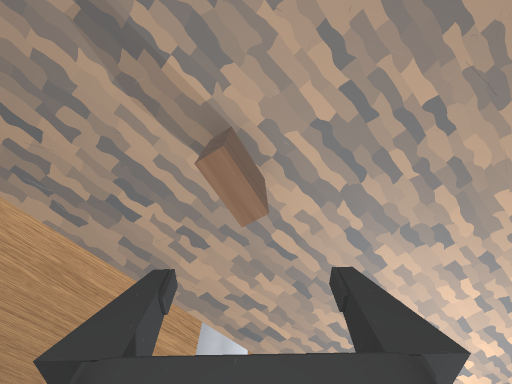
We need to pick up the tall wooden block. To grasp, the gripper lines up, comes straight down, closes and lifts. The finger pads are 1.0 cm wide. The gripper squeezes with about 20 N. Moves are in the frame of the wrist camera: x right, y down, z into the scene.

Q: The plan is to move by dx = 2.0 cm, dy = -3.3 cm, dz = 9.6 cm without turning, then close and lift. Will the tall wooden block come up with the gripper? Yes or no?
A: No

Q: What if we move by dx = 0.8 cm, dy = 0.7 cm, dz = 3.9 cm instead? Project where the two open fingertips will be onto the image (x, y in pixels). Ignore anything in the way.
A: (209, 266) and (323, 264)

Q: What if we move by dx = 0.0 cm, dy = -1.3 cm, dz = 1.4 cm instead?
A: (185, 242) and (321, 240)

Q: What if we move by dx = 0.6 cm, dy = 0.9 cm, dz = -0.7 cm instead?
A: (184, 304) and (347, 302)

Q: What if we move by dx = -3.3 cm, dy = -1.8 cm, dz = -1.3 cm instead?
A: (82, 243) and (257, 241)

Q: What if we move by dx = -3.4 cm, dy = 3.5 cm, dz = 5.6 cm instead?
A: (153, 299) and (255, 298)

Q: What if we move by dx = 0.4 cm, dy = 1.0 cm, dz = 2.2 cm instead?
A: (196, 281) and (324, 279)
